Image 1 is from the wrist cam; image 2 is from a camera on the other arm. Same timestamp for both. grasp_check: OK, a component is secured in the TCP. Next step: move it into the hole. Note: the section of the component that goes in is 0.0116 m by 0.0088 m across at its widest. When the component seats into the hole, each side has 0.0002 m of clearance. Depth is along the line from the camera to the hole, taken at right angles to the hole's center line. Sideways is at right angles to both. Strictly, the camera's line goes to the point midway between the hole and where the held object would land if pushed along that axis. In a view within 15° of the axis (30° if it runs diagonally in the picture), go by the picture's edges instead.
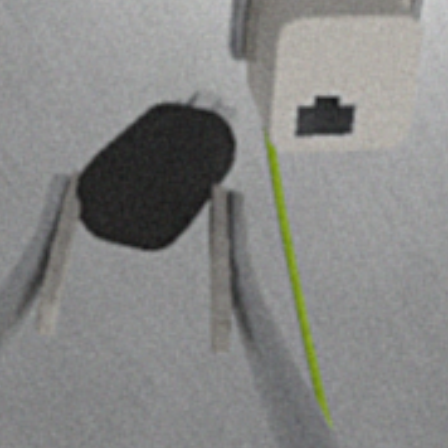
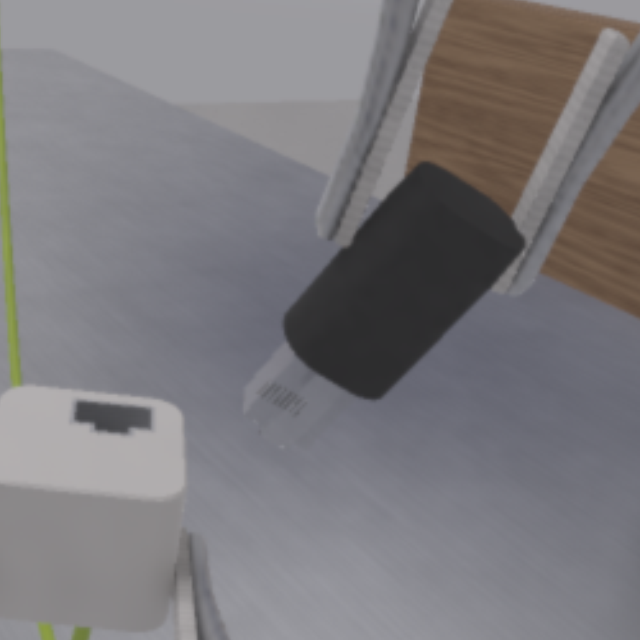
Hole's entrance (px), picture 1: [325, 120]
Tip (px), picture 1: [208, 118]
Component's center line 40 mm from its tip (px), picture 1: [141, 190]
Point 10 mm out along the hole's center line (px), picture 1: [339, 147]
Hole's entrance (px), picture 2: [113, 414]
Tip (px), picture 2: [273, 420]
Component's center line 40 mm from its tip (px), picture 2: [443, 236]
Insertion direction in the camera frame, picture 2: [-0.11, 0.93, 0.34]
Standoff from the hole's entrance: 4 mm
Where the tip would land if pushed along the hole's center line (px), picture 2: [269, 443]
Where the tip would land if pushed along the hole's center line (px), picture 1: [204, 107]

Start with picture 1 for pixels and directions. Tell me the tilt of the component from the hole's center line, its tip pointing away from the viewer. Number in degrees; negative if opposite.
+23

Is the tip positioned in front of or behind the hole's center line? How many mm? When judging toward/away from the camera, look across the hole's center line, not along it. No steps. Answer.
In front, 13 mm

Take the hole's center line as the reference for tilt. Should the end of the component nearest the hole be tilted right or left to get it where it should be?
left

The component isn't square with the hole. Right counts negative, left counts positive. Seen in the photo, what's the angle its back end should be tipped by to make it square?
-17°

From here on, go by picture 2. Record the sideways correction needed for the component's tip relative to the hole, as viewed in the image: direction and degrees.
Right, 26°

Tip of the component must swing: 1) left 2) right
2

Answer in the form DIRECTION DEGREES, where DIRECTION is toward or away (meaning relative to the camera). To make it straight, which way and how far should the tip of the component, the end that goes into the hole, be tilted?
toward 11

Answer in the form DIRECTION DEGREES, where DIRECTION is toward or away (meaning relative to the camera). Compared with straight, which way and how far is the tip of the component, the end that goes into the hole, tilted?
away 11
